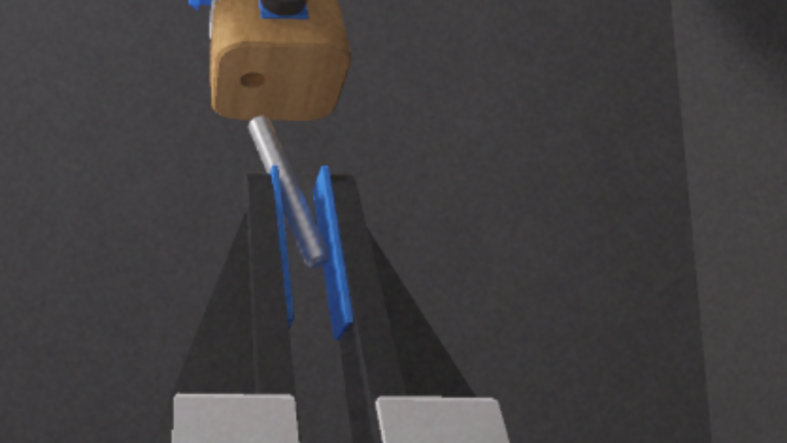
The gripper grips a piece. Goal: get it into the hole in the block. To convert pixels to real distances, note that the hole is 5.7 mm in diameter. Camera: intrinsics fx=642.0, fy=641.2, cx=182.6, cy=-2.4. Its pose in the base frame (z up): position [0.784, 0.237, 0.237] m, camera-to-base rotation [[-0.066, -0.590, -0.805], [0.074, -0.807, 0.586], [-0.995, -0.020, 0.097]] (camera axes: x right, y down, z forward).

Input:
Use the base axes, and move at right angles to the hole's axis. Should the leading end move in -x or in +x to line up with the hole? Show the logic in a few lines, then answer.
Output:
Move right ≈ -0.3 mm, along [0.06, 0.09, -0.99]
Move away from the camera ≈ 2.2 mm, along [-0.99, -0.14, -0.08]
x: -0.3 × 0.06 + 2.2 × -0.99 = -2.2 mm
Answer: -x
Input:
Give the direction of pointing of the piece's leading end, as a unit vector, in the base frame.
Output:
[-0.11, 0.93, 0.35]
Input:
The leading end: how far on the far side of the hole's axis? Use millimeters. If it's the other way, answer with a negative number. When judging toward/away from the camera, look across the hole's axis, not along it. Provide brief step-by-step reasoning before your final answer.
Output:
Leading end at (257,120), hole at (252,80)
Gap along the axis ≈ 12.2 mm
Pushed straight in, it lands at (253,74)
Its miss has a component of 6.1 px towards the camera
Scale that way ≈ 2.73 px/mm
Offset = 6.1 / 2.73 = 2.2 mm
Answer: -2.2
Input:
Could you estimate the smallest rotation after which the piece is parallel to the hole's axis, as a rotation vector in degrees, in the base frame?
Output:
[-16, -2, 2]
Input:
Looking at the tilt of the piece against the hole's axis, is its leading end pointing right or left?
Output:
left
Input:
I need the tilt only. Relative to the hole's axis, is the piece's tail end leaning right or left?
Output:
right
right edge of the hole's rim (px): (265,79)
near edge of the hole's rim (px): (252,72)
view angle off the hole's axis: 53°
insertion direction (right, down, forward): [0.01, -0.71, 0.70]
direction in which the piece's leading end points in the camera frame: [-0.28, -0.69, 0.66]
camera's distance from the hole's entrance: 14.6 cm
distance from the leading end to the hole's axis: 2.2 mm
